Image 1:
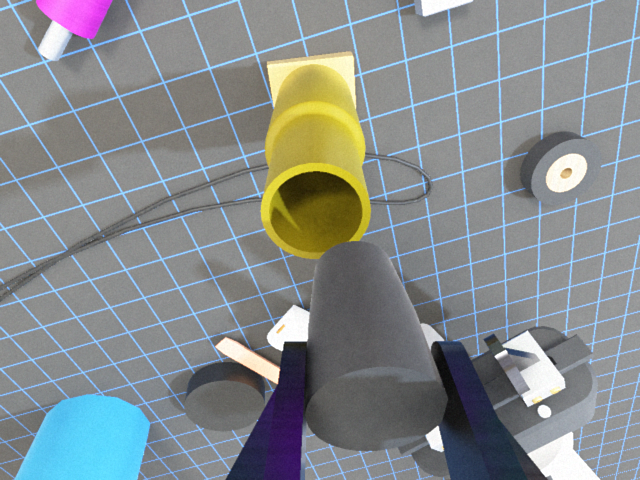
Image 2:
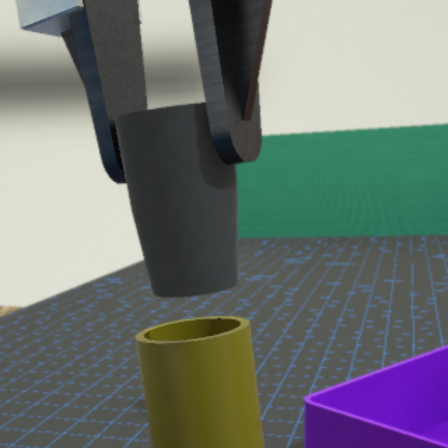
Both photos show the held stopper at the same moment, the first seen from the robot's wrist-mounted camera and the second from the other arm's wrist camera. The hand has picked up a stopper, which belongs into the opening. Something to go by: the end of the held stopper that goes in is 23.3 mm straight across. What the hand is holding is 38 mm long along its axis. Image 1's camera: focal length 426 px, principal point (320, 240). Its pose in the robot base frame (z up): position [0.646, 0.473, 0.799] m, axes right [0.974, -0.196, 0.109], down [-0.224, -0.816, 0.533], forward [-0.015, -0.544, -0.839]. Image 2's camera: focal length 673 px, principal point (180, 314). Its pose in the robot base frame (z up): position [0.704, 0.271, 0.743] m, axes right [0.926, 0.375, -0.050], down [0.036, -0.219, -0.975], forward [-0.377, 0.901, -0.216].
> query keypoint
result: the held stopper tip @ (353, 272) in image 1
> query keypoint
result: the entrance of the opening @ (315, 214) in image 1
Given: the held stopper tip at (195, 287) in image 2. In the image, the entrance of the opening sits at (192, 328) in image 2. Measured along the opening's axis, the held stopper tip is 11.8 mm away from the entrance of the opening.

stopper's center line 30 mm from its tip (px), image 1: (370, 374)
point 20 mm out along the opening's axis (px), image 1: (316, 259)
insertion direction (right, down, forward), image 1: [-0.01, -0.54, 0.84]
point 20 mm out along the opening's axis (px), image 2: (181, 247)
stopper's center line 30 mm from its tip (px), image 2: (177, 149)
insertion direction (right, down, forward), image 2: [0.14, 0.98, 0.17]
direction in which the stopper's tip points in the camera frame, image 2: [0.13, 0.97, 0.22]
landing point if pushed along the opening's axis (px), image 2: (202, 339)
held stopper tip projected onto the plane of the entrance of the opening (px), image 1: (349, 246)

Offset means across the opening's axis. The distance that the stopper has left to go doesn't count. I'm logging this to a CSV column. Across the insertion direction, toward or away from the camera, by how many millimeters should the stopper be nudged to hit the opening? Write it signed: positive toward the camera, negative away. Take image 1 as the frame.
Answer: 10.6

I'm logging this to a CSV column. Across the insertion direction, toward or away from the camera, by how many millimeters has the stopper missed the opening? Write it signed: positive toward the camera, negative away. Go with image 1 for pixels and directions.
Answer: -10.6

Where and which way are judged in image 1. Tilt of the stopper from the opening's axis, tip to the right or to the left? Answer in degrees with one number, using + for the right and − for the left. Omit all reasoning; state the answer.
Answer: -1.5

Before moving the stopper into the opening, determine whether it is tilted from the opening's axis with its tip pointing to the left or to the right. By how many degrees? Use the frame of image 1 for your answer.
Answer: left, 1.5°

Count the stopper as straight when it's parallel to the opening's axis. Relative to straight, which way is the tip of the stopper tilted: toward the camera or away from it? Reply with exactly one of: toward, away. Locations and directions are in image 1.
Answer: toward

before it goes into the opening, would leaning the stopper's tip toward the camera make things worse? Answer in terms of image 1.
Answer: yes
